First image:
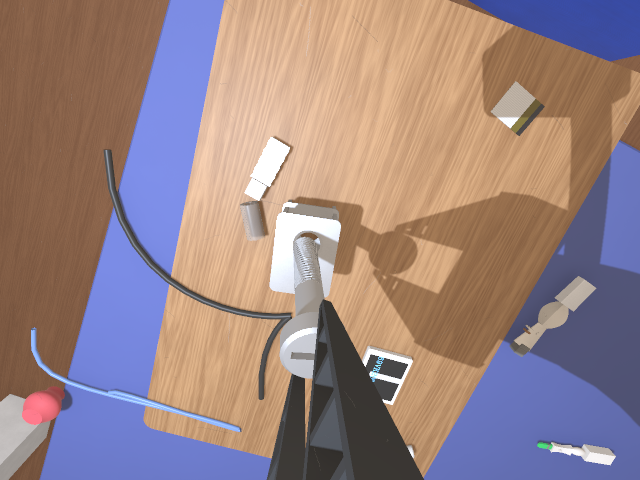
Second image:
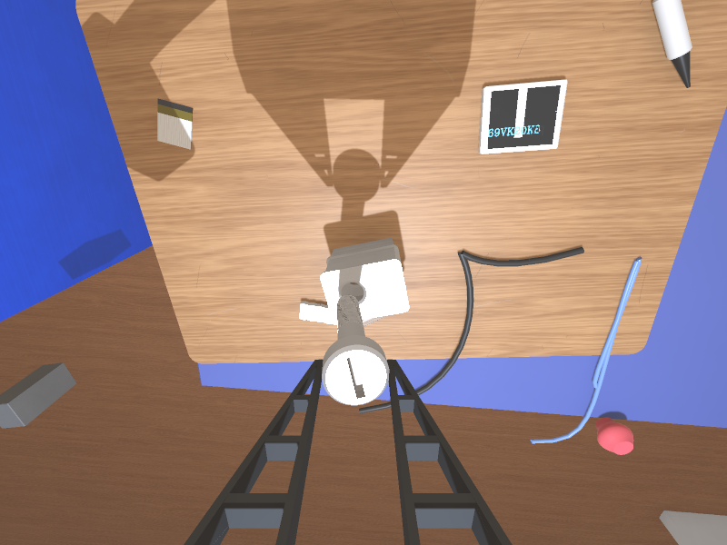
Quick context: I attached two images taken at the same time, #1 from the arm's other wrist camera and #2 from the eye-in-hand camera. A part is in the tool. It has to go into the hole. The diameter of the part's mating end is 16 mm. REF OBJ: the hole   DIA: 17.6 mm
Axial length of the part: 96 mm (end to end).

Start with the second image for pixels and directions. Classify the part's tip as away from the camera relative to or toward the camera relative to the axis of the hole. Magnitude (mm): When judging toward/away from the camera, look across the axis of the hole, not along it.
Away, 2.9 mm
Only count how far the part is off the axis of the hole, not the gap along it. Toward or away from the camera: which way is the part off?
Away from the camera
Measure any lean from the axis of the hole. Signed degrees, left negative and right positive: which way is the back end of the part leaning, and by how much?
+6°
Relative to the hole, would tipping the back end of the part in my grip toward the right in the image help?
No
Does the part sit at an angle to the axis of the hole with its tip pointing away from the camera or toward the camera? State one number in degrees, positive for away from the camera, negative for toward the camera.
10
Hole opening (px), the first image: (307, 244)
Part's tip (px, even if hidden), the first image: (304, 246)
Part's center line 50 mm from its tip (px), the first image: (309, 291)
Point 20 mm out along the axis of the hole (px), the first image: (306, 254)
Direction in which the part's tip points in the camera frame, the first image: [-0.09, -0.48, 0.87]
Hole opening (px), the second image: (352, 293)
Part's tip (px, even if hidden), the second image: (347, 304)
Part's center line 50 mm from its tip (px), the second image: (351, 334)
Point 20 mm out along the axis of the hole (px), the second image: (350, 306)
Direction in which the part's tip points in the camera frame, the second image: [-0.09, -0.24, 0.97]
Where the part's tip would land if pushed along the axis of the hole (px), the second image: (349, 296)
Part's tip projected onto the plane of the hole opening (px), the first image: (305, 240)
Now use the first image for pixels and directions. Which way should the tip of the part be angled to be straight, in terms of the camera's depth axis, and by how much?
Away from the camera, 9°
